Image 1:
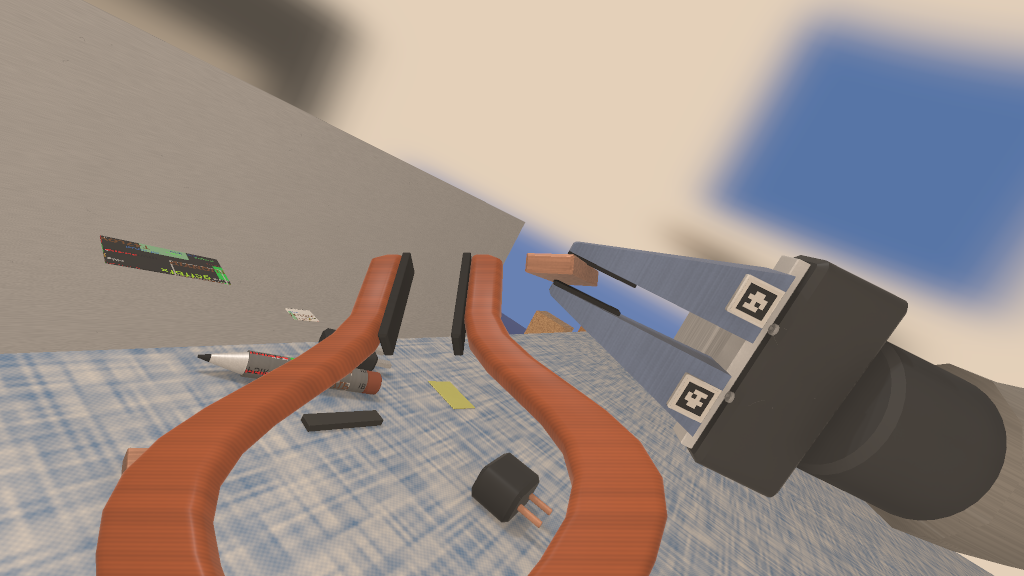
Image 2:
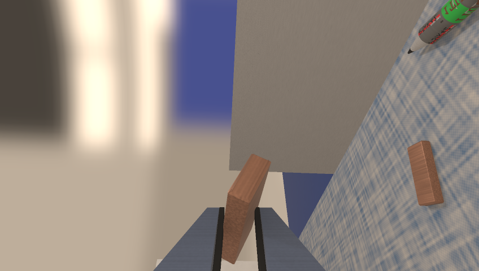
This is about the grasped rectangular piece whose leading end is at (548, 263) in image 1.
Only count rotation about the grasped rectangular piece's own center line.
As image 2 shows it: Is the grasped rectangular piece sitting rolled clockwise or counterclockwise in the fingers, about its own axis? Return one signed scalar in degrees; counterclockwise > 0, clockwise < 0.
-26
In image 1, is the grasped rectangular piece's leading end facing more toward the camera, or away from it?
toward
